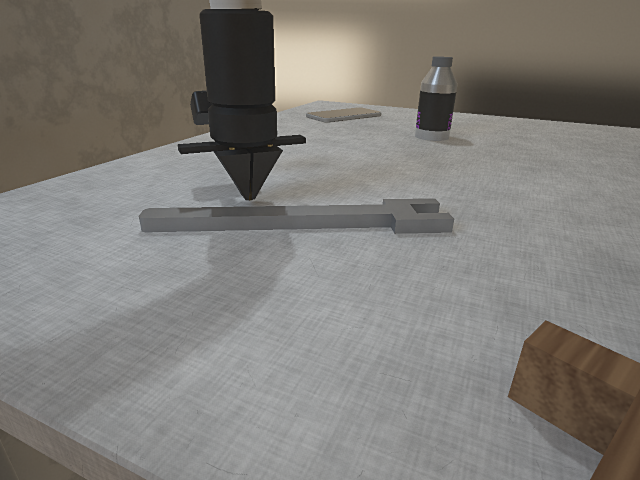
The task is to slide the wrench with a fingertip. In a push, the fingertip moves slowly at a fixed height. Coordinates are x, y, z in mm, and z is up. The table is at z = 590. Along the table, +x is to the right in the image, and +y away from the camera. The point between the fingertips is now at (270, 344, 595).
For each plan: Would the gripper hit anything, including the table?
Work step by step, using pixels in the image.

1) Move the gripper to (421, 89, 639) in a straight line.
Path of the gripper's tip: (247, 197) to (531, 333)
Height above the table: 5 mm to 49 mm
After 36 mm, a finger hits the wrench at (260, 206).
Answer: Yes
